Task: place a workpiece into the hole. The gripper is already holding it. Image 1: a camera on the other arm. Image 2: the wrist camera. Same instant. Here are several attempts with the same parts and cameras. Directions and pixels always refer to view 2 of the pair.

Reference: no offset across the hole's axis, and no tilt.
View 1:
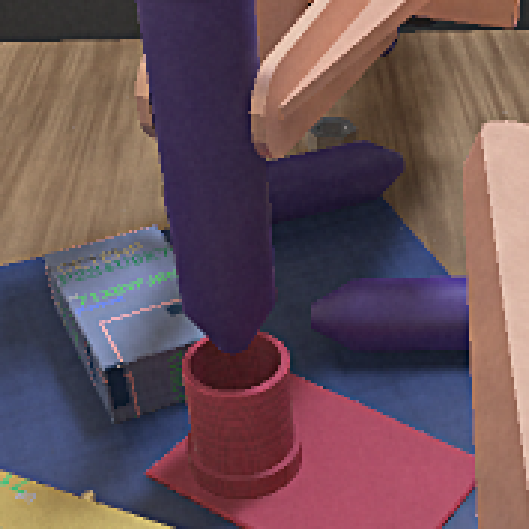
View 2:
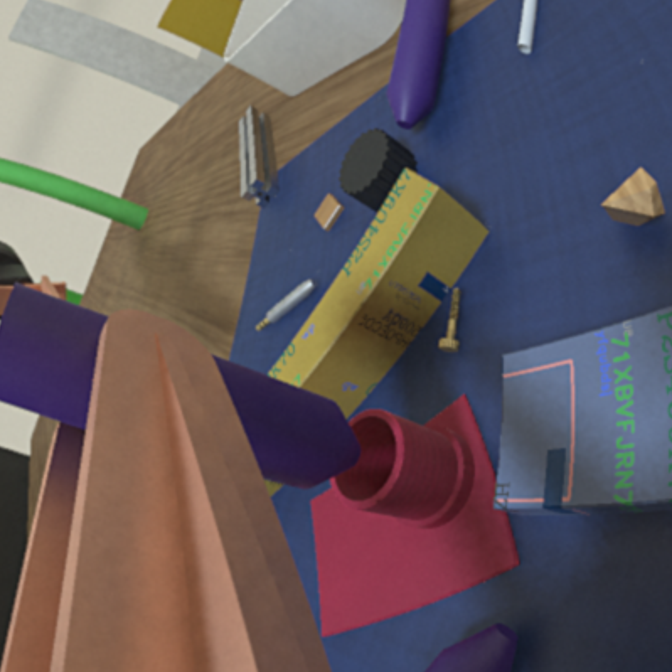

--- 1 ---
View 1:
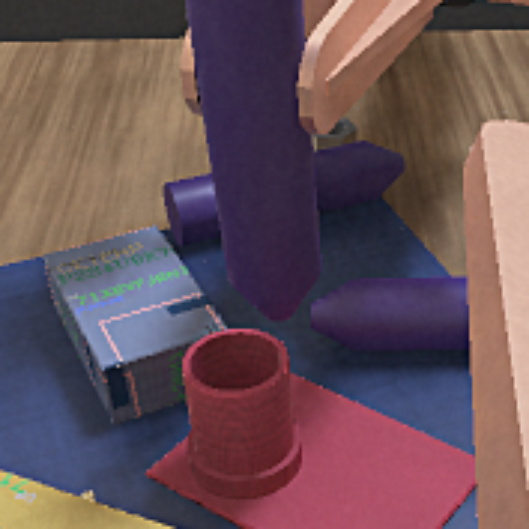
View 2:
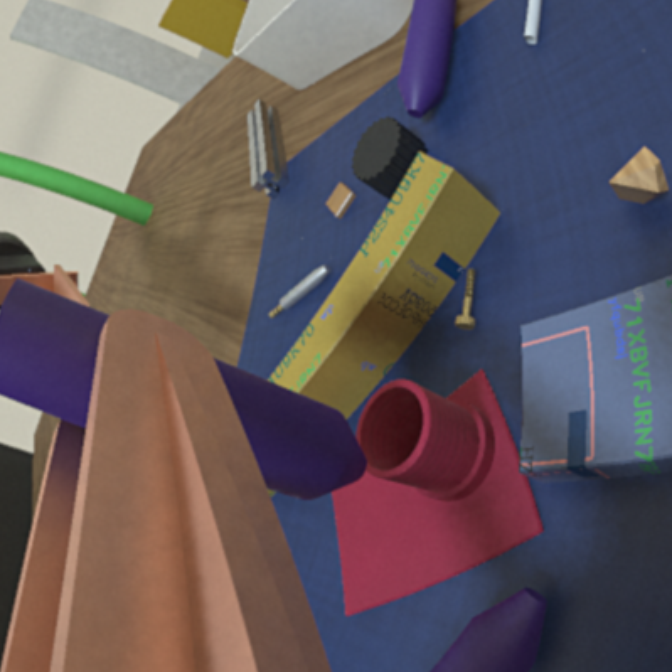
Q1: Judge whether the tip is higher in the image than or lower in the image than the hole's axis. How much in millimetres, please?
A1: Lower, 12.7 mm
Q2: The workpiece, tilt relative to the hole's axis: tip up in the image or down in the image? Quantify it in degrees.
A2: Down, 2 deg
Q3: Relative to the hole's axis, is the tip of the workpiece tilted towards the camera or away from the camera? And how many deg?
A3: Towards, 4 deg
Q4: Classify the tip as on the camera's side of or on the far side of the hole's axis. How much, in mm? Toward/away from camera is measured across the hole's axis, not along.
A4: Camera's side, 3.3 mm
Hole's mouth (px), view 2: (390, 428)
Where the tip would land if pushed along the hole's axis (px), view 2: (383, 475)

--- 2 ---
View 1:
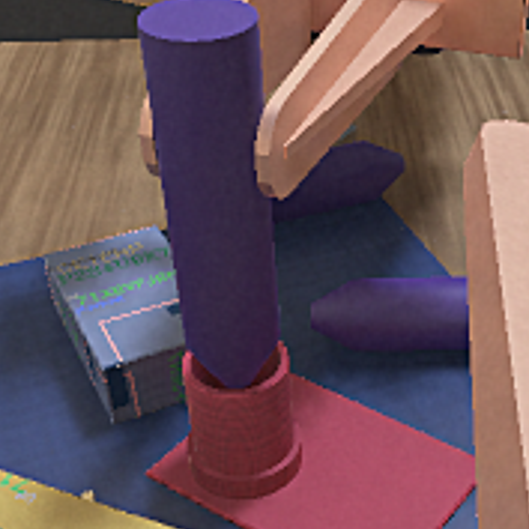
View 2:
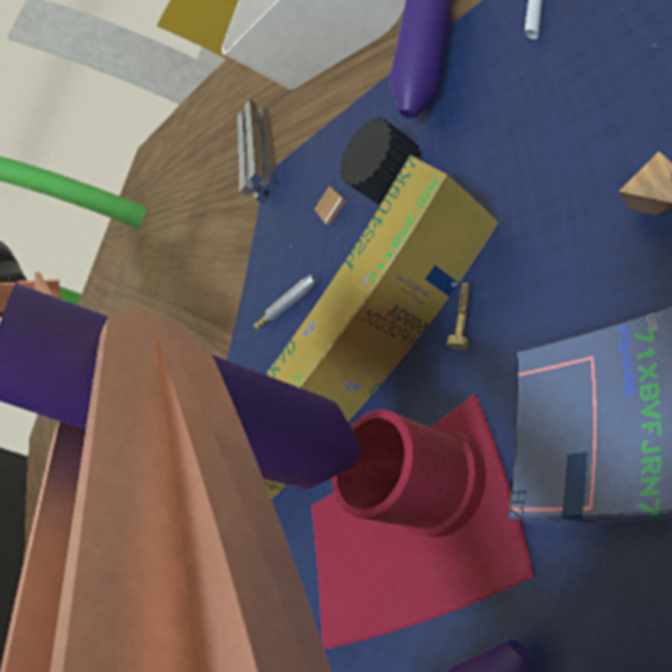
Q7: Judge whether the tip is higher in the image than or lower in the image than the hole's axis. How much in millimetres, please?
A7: Higher, 0.9 mm
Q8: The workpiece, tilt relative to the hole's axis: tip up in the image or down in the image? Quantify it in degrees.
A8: 0 deg
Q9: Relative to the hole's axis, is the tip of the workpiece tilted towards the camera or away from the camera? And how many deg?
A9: 0 deg
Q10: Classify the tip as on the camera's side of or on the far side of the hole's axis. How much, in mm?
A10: Far side, 7.6 mm
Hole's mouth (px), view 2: (368, 463)
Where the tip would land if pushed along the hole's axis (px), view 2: (350, 454)

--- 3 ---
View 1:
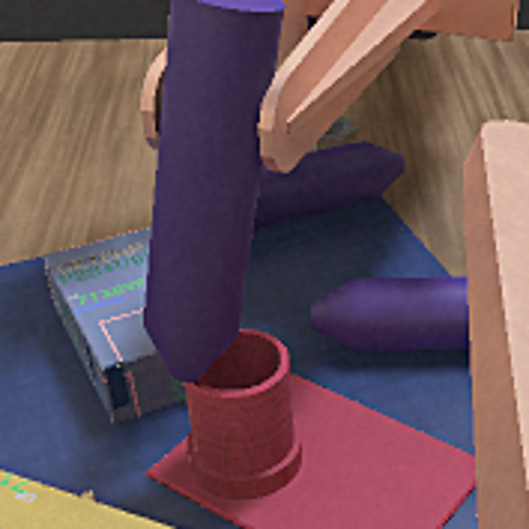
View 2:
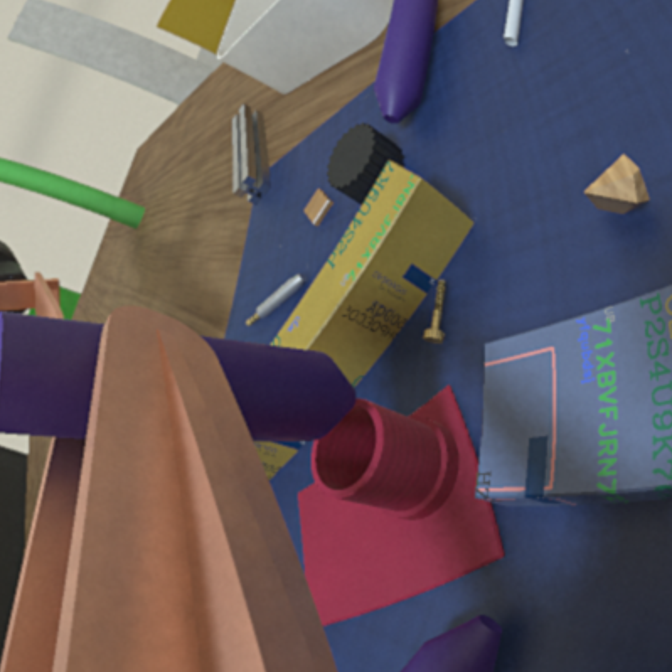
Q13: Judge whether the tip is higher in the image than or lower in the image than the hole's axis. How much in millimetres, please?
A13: Higher, 13.1 mm
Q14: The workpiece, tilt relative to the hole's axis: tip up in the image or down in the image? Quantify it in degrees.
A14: Up, 12 deg
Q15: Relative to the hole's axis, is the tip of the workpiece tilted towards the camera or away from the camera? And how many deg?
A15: Away, 8 deg
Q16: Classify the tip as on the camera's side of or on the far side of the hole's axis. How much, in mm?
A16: Far side, 4.7 mm
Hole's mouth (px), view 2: (344, 447)
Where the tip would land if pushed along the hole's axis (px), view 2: (349, 398)

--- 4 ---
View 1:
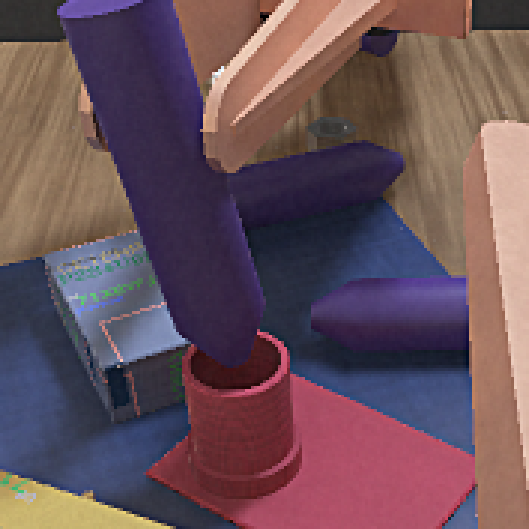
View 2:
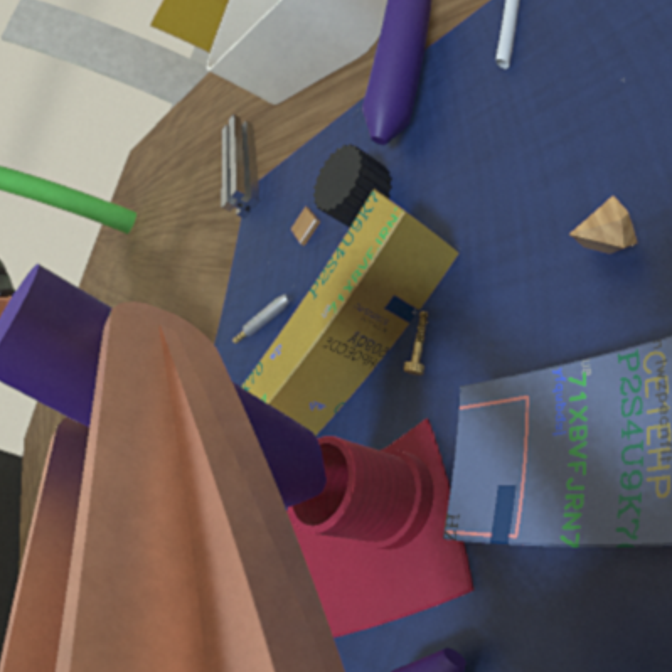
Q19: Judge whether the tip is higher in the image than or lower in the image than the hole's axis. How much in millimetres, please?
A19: 0.0 mm
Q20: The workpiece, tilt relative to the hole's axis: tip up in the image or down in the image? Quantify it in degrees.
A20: Down, 9 deg
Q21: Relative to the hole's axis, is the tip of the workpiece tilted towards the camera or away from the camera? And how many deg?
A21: Away, 8 deg
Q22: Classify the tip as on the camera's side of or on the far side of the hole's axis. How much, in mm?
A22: Far side, 0.1 mm
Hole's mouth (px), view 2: (318, 484)
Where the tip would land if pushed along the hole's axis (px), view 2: (317, 483)
